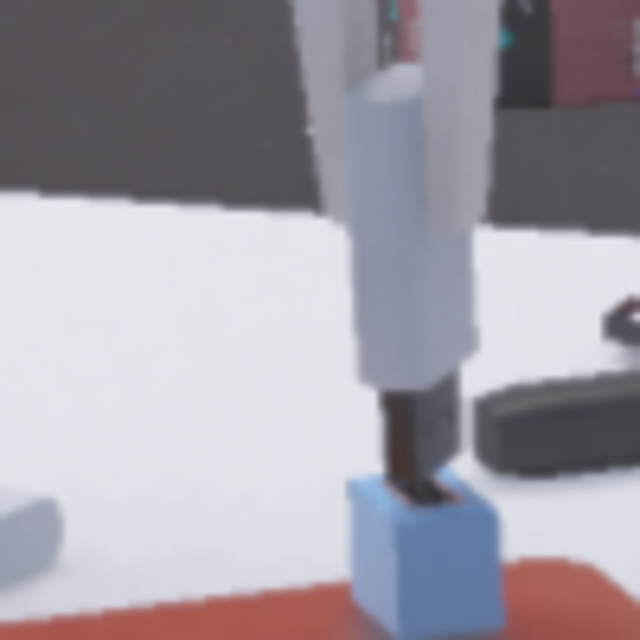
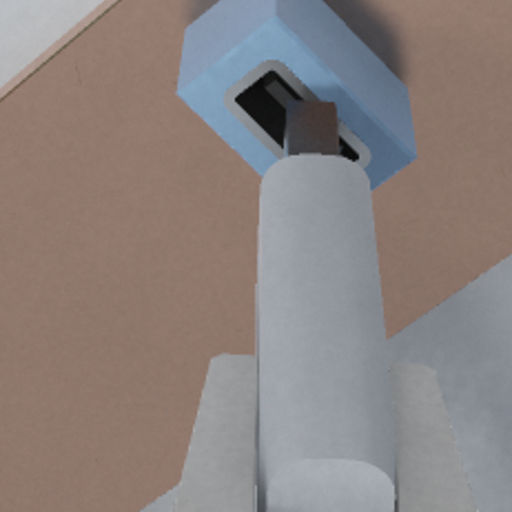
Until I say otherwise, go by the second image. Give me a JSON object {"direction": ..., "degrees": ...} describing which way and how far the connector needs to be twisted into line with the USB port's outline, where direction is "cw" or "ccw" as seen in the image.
{"direction": "ccw", "degrees": 44}

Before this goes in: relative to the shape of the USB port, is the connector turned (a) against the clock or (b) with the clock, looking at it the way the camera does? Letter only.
b

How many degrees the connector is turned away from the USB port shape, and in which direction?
44° clockwise

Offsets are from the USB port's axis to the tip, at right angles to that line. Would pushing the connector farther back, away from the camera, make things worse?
Yes

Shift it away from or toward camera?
Toward

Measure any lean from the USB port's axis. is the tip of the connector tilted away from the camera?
no

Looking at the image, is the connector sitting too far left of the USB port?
No

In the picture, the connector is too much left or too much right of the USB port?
Too much right
